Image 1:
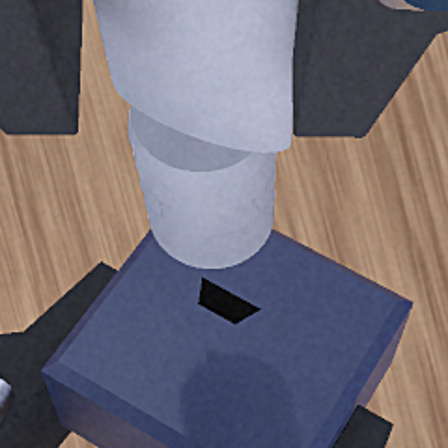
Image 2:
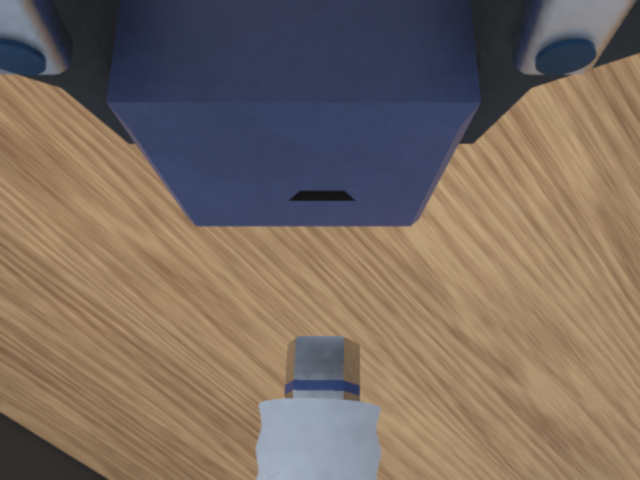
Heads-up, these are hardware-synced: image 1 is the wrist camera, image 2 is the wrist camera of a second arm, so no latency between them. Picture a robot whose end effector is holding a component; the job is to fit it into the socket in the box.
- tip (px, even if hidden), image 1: (214, 241)
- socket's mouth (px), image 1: (224, 303)
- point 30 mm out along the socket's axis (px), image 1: (225, 158)
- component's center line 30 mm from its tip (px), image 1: (198, 83)
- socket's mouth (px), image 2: (322, 195)
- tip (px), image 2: (321, 339)
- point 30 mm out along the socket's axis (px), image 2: (322, 457)
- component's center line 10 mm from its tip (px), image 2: (318, 436)
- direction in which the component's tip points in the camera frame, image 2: [0.03, -0.91, 0.41]
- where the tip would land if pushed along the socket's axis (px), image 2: (321, 188)
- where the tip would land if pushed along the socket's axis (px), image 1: (215, 317)
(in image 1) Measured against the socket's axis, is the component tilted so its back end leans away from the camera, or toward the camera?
toward
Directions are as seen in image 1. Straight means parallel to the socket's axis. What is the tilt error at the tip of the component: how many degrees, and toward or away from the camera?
7° away from the camera
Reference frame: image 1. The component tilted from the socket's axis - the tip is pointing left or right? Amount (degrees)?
right, 2°
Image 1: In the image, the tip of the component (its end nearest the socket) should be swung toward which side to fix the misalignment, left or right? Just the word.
left
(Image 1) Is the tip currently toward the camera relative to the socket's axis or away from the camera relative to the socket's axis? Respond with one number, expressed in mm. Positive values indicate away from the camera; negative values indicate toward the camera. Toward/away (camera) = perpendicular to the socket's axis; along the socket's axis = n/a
-2
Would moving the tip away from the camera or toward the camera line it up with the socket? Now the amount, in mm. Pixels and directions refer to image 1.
away, 2 mm
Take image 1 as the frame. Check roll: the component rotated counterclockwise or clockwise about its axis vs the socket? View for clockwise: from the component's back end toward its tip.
counterclockwise
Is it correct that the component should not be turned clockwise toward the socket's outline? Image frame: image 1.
No
